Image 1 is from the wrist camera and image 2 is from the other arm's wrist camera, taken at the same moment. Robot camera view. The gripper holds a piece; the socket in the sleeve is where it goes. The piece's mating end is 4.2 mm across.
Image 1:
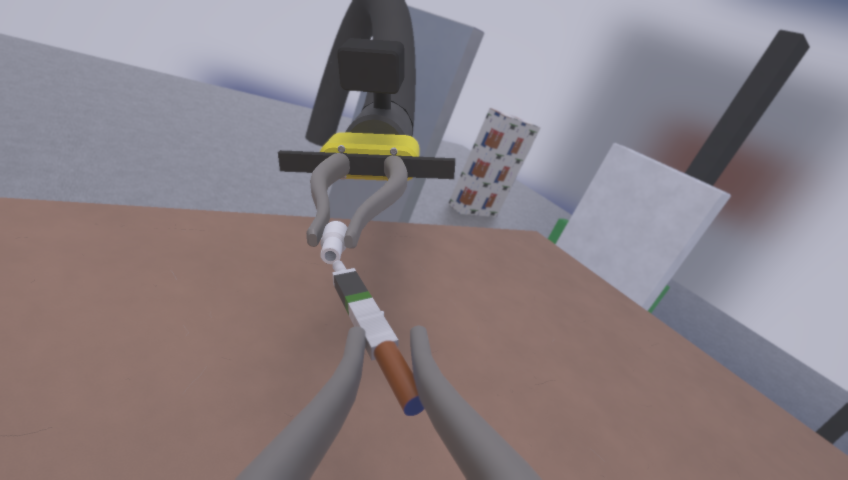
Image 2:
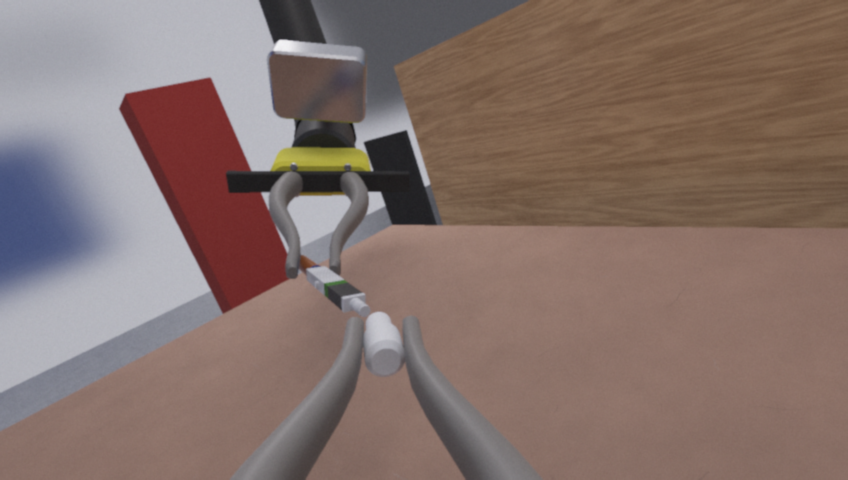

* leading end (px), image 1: (337, 264)
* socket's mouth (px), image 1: (330, 256)
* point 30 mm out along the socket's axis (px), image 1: (319, 298)
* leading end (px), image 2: (365, 311)
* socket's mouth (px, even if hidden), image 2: (378, 323)
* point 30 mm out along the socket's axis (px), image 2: (371, 290)
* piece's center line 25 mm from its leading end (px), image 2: (337, 290)
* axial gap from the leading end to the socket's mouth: 8 mm
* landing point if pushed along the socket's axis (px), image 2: (366, 321)
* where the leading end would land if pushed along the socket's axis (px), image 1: (339, 254)
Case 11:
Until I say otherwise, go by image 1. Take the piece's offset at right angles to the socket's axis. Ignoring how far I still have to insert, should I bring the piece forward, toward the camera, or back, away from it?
I should bring it back.
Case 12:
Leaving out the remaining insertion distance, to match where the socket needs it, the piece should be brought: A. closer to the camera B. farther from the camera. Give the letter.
B
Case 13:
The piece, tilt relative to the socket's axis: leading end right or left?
left
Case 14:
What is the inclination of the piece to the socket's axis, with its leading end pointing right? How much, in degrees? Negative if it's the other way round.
-21
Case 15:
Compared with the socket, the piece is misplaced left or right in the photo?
Right
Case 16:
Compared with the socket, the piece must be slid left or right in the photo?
Left
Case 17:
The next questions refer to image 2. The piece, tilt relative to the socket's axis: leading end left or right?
right
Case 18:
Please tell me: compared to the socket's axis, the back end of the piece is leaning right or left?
left
